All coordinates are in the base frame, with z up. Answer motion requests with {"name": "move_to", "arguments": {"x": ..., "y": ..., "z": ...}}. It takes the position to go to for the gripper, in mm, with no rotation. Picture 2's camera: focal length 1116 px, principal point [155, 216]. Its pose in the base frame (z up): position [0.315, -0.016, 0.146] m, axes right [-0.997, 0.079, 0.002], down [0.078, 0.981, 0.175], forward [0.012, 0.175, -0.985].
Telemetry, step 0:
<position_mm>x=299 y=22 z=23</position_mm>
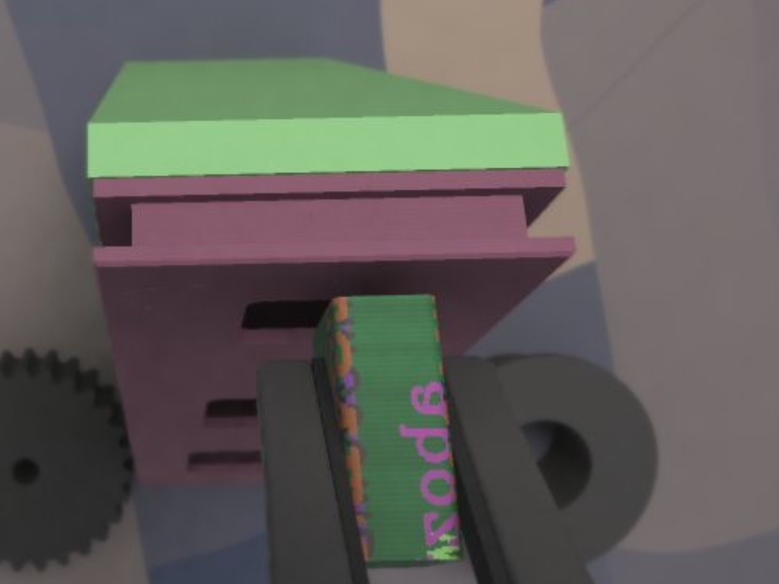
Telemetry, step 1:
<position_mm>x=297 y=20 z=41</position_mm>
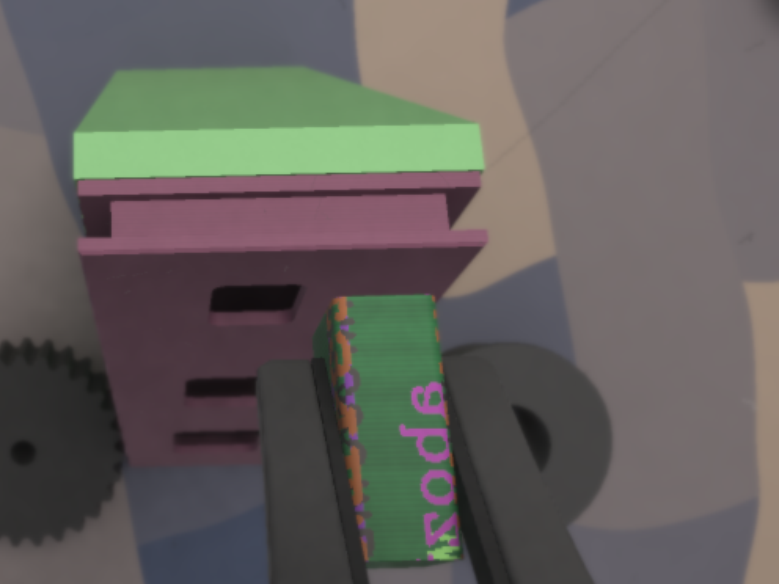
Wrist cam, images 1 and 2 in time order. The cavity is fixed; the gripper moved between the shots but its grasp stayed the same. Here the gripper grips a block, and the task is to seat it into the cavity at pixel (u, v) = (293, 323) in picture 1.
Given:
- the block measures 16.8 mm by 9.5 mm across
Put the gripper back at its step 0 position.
{"name": "move_to", "arguments": {"x": 299, "y": 22, "z": 23}}
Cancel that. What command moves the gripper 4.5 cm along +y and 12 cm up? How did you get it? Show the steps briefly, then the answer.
Now at x=297 y=20 z=41
Move by x=0 y=45 z=120
x: 297 + 0 = 297
y: 20 + 45 = 65
z: 41 + 120 = 161
Answer: {"name": "move_to", "arguments": {"x": 297, "y": 65, "z": 161}}
